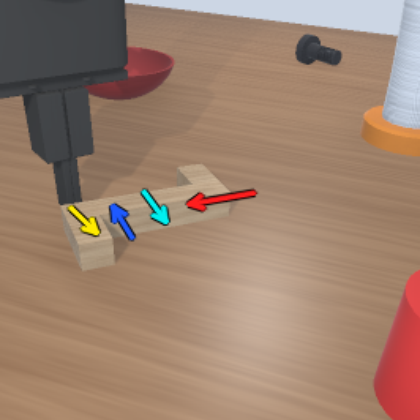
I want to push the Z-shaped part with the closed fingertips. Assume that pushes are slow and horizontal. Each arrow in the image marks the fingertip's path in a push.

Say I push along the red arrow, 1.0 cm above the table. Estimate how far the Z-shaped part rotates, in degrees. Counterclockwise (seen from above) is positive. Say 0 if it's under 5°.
0

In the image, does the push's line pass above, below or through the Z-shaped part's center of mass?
Through it

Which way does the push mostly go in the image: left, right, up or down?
left
